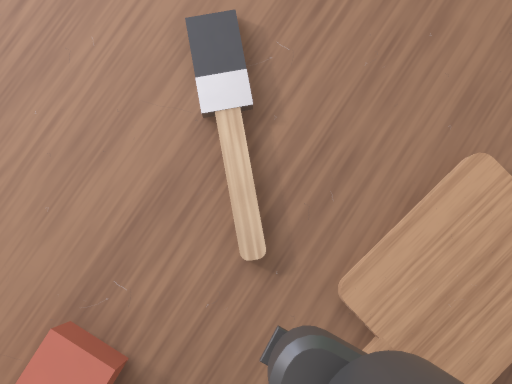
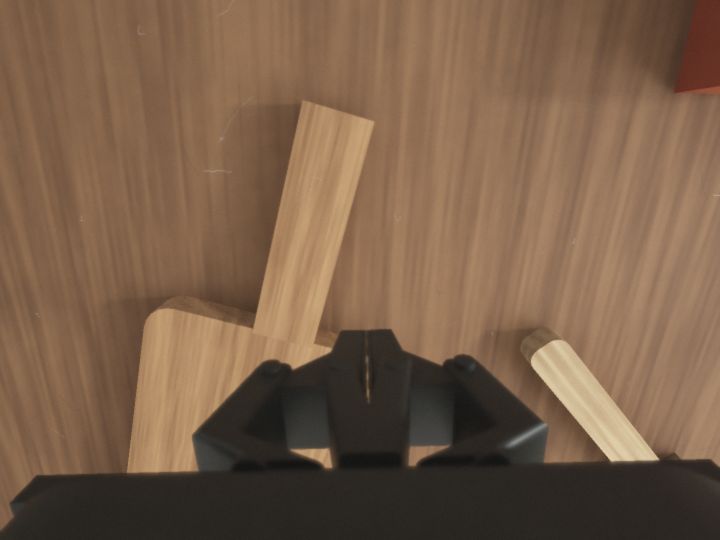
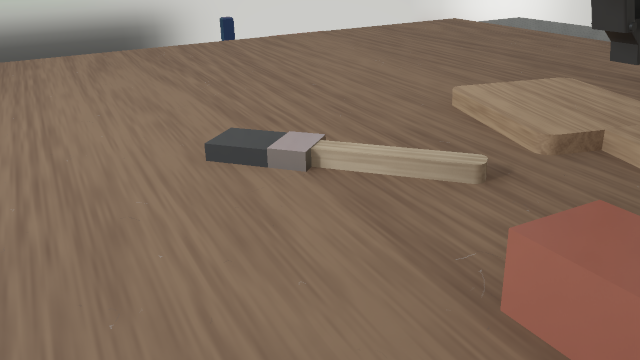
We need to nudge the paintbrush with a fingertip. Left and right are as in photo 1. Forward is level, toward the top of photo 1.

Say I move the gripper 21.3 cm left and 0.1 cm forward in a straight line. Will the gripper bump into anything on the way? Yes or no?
No
